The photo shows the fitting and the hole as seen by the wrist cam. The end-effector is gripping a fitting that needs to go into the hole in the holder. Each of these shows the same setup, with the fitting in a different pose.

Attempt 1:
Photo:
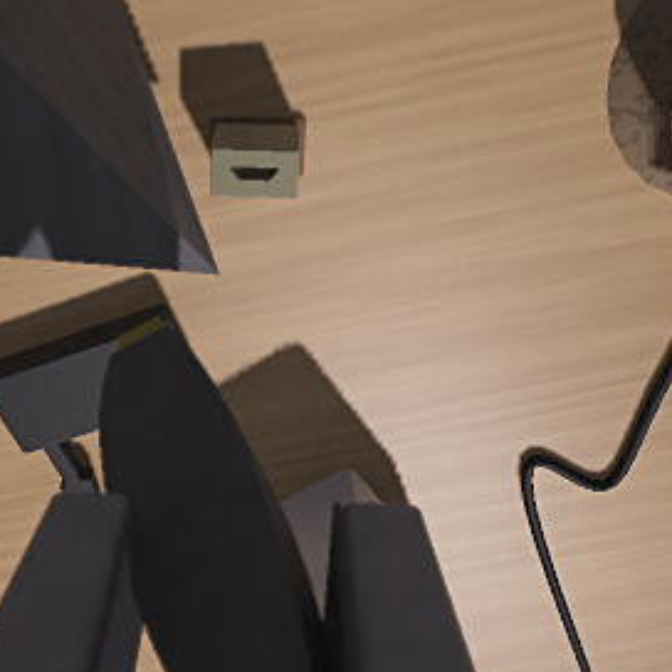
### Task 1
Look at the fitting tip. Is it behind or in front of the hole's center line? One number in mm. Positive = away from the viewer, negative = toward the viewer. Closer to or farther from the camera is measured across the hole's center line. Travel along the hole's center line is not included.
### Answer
25
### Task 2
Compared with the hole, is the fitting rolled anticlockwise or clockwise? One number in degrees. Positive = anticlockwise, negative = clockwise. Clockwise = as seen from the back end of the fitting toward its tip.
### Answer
22.8
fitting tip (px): (140, 330)
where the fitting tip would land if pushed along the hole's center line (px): (155, 279)

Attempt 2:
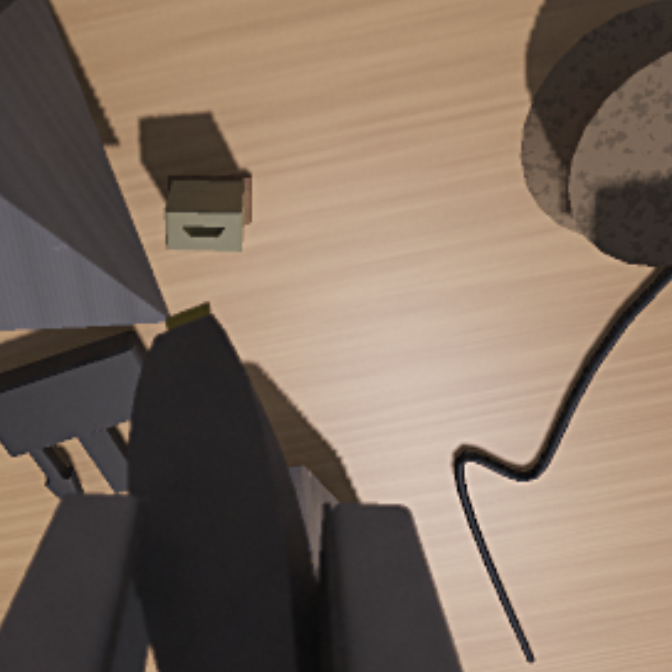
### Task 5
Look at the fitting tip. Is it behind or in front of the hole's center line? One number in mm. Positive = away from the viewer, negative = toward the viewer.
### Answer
0
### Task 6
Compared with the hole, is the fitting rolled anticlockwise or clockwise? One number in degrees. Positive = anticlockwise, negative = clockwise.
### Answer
20.0
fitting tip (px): (189, 313)
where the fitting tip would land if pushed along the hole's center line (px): (203, 232)

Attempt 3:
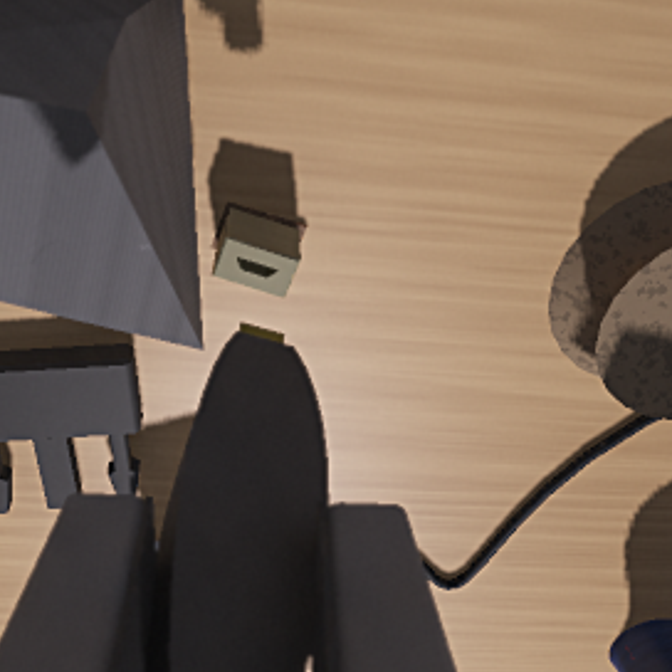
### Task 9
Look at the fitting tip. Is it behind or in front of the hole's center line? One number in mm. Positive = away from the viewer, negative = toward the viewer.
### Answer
1
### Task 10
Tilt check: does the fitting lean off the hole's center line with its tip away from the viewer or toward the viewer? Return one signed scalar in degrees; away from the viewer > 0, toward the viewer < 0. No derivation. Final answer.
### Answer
0.5
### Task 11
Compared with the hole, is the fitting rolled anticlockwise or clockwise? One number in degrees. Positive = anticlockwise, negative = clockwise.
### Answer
3.2
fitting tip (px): (261, 332)
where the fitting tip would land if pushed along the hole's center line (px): (263, 273)

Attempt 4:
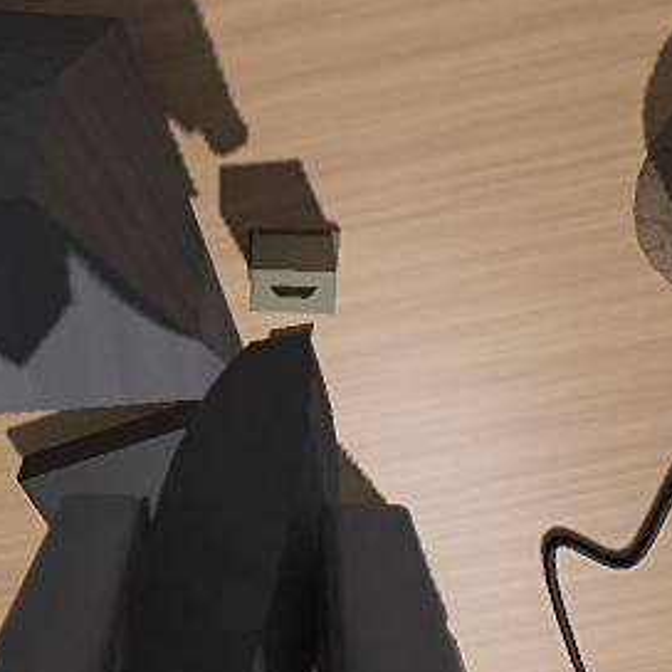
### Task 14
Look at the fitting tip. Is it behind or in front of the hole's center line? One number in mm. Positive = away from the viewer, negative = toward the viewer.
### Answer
2
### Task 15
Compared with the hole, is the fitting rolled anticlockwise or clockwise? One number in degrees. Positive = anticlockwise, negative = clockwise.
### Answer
18.9
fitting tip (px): (293, 330)
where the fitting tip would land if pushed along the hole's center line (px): (292, 302)

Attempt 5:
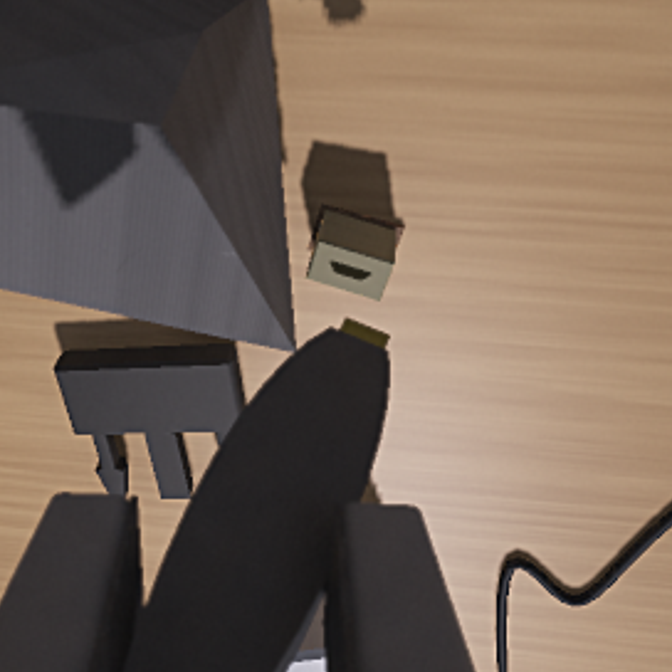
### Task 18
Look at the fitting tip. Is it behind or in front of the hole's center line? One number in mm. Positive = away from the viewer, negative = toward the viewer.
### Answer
-2
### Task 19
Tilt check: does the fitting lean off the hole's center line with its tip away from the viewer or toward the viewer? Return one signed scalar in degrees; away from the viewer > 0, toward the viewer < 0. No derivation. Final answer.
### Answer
-2.4
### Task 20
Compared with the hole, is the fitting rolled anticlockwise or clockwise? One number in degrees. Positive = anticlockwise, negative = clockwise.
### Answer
2.2
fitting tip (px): (366, 330)
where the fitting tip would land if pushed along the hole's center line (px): (373, 263)

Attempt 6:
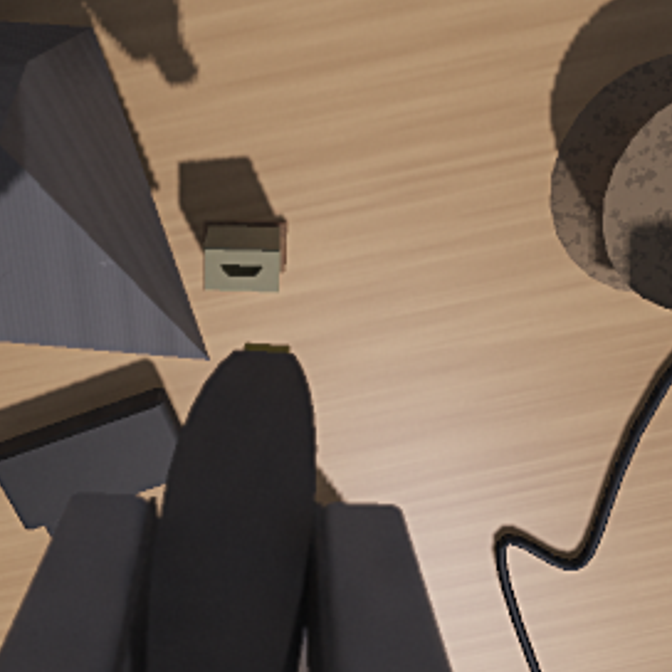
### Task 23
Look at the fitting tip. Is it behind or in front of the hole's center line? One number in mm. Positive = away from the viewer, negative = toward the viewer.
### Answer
4
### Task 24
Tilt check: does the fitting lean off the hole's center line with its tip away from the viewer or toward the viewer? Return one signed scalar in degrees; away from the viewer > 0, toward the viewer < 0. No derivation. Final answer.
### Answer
-2.5
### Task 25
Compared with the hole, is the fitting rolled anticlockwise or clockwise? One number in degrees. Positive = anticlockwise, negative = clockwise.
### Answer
0.0
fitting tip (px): (267, 348)
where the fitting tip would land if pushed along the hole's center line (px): (269, 293)

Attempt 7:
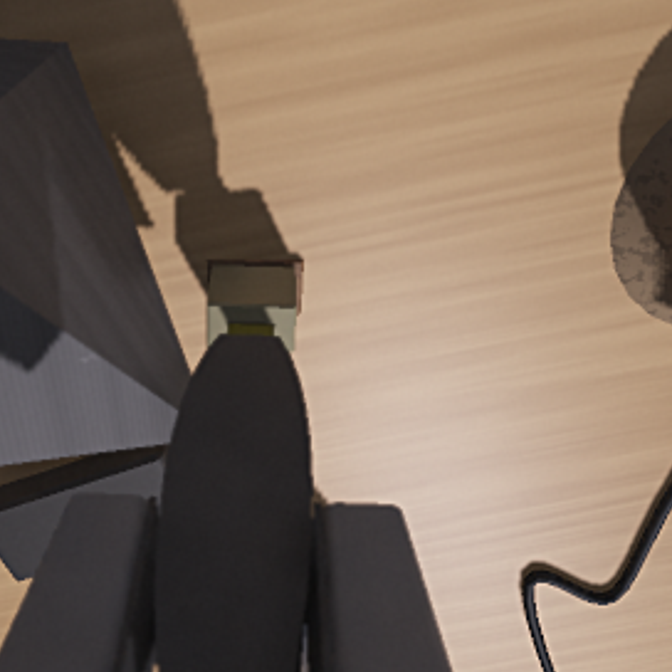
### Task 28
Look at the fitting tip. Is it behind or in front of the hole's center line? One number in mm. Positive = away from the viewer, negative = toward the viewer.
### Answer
0
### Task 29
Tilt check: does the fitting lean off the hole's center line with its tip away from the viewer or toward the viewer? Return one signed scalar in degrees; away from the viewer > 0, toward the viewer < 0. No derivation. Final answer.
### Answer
0.0
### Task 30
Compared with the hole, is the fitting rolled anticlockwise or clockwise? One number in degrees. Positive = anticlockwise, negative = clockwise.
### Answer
0.0
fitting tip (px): (250, 329)
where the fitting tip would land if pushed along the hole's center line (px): (250, 328)

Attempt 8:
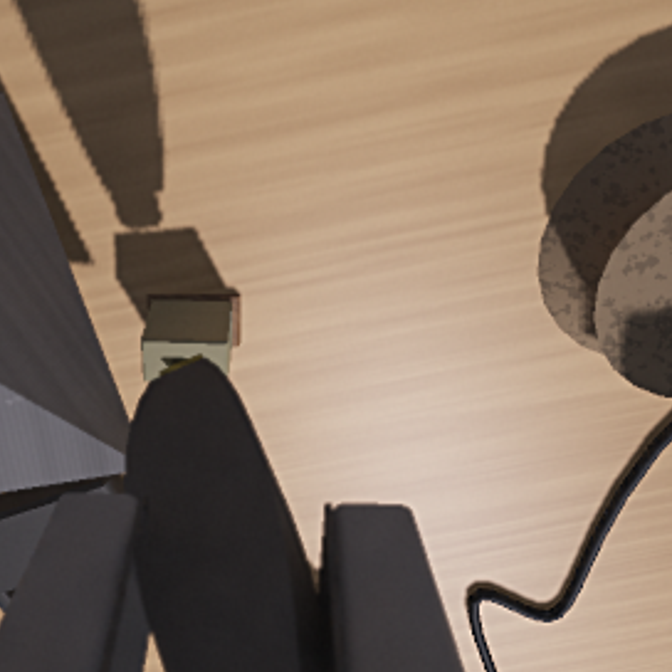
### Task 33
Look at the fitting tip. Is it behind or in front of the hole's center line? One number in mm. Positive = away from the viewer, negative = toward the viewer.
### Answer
-2
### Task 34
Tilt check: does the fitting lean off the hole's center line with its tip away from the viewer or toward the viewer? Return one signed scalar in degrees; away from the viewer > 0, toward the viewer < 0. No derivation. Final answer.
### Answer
10.7
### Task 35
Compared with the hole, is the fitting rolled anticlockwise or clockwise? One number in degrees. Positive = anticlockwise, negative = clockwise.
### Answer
20.7
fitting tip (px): (182, 366)
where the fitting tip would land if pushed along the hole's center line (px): (184, 355)
